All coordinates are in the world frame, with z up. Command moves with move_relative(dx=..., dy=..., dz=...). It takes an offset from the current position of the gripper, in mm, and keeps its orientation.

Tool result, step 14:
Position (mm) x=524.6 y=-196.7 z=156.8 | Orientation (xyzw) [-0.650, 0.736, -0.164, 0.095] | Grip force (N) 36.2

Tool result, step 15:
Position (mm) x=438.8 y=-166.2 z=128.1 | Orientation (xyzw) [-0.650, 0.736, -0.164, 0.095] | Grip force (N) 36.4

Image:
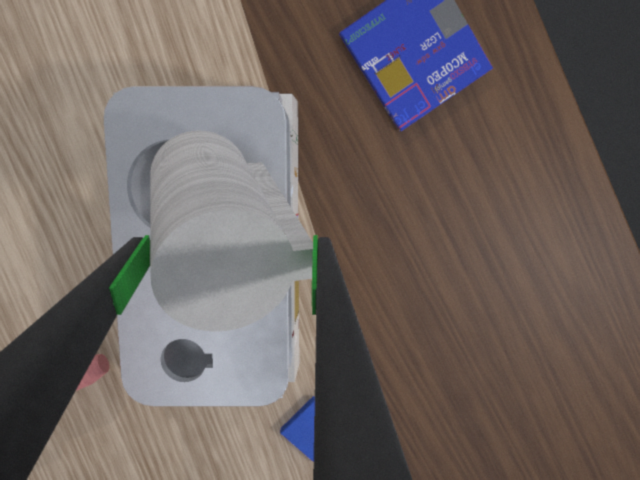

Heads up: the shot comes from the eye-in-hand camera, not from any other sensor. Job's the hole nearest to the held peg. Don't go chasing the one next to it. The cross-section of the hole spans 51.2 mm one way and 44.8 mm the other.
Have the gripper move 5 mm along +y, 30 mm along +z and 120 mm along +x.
move_relative(dx=120.0, dy=5.0, dz=30.0)
